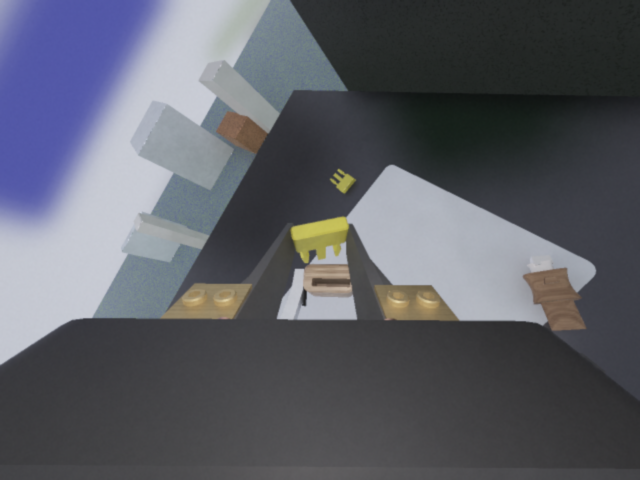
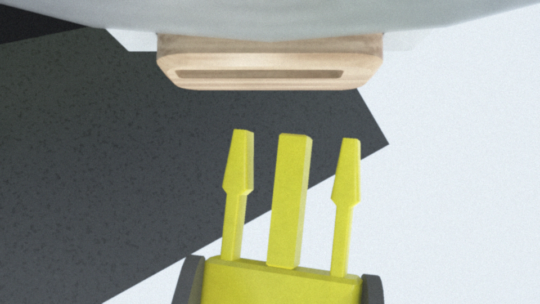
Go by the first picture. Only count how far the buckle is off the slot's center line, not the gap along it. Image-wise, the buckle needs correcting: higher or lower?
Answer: Lower
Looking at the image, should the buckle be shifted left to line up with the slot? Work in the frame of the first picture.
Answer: No
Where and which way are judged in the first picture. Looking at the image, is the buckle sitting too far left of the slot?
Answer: Yes
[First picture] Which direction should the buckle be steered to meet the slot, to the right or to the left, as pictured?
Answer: It should be steered to the right.
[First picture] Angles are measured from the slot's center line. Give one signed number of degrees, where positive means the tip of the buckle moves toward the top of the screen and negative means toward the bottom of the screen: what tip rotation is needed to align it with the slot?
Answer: 2.8
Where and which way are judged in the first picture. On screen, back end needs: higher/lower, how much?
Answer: Lower, 2.8°
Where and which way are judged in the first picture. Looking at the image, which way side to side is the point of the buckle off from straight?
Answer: Left
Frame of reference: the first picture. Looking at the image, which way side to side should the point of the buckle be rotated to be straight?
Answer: Right
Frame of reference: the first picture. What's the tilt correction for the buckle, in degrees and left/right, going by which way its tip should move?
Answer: 6.1° right
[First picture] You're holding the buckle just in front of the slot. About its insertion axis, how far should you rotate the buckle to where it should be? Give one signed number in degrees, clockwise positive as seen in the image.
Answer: +15.4°
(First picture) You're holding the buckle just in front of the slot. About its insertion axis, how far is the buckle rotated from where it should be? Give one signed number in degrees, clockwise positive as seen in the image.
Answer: -15.4°
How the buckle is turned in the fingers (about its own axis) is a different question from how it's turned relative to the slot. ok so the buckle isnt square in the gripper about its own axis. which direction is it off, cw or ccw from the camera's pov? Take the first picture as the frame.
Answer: ccw
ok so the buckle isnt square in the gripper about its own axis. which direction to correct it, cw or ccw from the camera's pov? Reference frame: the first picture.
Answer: cw
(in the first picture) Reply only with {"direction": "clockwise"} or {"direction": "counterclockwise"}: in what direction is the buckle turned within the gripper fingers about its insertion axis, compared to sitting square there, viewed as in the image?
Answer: {"direction": "counterclockwise"}
